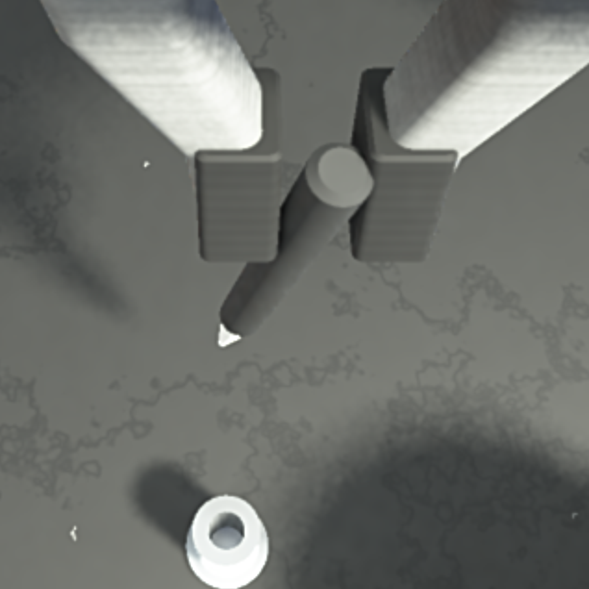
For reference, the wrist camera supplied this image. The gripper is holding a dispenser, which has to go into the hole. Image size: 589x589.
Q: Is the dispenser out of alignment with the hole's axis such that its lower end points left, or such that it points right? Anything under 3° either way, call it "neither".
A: Left
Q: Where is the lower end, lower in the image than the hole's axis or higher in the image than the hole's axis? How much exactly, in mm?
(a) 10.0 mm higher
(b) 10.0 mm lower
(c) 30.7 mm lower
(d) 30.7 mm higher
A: d
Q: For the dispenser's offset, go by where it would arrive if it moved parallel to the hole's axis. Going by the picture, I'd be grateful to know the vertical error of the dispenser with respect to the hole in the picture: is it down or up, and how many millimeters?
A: Up, 30.7 mm
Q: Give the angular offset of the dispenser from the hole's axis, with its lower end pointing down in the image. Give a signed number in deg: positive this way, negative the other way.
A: -6
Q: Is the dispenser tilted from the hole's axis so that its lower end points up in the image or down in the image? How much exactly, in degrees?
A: Up, 6°
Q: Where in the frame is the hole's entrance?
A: [226, 530]
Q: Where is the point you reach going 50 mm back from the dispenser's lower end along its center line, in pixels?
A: [281, 258]
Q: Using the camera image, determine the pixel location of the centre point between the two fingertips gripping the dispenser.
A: [311, 218]
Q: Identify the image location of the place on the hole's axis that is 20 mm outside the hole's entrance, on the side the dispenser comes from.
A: [225, 512]
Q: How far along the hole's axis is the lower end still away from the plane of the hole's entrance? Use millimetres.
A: Can't tell exactly when looking along the axis: about 2 to 20 mm. A look from the side would settle it.
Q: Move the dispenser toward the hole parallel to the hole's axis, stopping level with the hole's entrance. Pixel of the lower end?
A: [222, 362]
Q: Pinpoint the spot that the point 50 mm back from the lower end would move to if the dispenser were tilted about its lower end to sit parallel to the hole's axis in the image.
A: [217, 217]
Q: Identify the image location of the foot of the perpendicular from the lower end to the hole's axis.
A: [226, 521]
